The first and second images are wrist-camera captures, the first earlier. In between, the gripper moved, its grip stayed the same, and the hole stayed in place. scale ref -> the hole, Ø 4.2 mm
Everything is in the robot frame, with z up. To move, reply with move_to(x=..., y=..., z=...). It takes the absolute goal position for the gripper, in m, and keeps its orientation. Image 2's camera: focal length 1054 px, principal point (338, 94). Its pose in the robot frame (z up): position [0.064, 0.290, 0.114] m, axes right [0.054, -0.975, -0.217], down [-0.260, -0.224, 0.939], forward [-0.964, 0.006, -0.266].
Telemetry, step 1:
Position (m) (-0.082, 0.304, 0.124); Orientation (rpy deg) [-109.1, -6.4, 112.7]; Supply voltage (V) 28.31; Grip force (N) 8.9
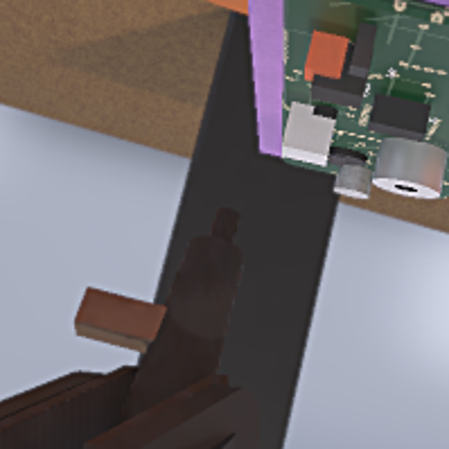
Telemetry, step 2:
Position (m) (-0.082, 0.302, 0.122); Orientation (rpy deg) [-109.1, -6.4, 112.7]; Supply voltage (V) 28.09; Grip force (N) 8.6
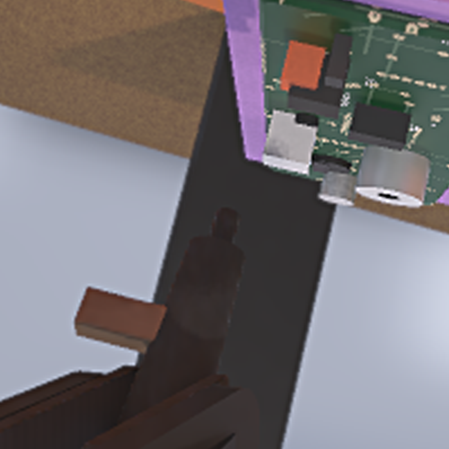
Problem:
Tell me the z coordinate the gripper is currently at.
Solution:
0.122
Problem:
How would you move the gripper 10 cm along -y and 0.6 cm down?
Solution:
move_to(x=-0.082, y=0.202, z=0.116)
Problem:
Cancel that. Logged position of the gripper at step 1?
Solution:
(-0.082, 0.304, 0.124)
